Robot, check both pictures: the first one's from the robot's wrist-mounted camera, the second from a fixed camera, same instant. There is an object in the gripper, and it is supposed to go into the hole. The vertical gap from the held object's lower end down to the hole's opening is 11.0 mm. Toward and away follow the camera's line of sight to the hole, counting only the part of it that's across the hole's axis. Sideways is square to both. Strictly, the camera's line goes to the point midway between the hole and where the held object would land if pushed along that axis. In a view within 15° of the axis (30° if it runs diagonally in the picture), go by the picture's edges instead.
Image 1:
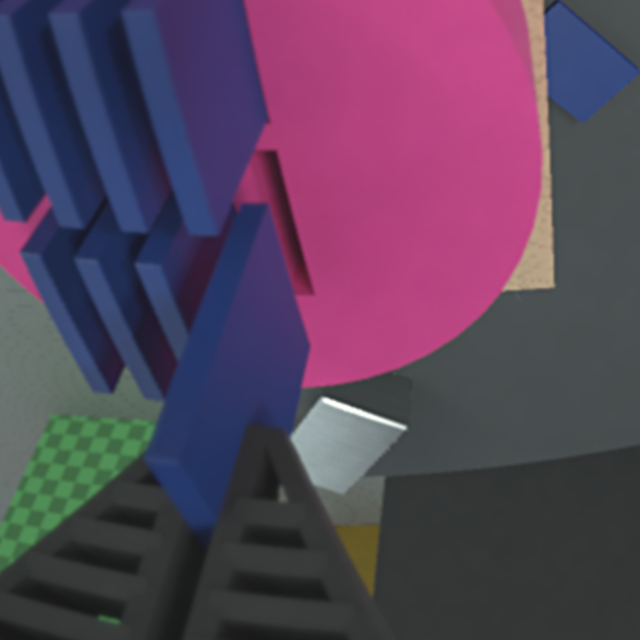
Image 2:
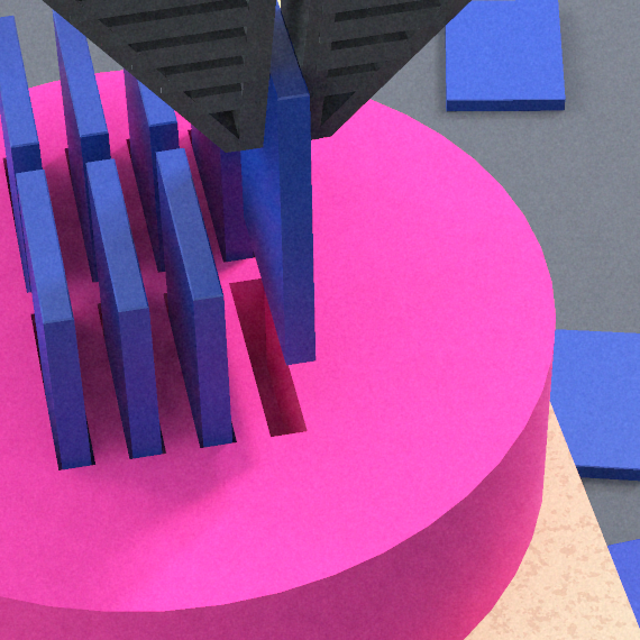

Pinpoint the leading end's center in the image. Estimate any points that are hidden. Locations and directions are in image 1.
(278, 278)
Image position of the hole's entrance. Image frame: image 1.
(282, 228)
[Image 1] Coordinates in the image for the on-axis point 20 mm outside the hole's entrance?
(251, 325)
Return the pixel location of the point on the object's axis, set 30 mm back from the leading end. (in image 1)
(226, 458)
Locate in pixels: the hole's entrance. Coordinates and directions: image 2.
(266, 354)
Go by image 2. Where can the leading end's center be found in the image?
(278, 288)
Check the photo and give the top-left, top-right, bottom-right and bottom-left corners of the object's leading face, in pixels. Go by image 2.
(243, 218), (271, 214), (315, 362), (286, 366)
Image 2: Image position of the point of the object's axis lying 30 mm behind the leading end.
(271, 92)
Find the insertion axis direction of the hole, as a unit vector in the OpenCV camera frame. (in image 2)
[0.08, 0.71, 0.70]
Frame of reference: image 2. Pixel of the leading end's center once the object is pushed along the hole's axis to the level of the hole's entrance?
(281, 352)
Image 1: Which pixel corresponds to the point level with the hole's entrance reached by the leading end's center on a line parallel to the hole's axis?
(293, 228)
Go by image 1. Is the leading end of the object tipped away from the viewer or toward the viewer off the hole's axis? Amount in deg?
0 degrees
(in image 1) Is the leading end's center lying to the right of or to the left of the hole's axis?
Right
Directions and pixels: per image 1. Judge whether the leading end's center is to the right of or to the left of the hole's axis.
Right
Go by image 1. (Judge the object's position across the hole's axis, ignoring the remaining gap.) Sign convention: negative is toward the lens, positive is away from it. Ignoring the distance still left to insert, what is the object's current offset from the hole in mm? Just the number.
-1
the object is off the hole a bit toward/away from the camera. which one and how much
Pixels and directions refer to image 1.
toward, 1 mm
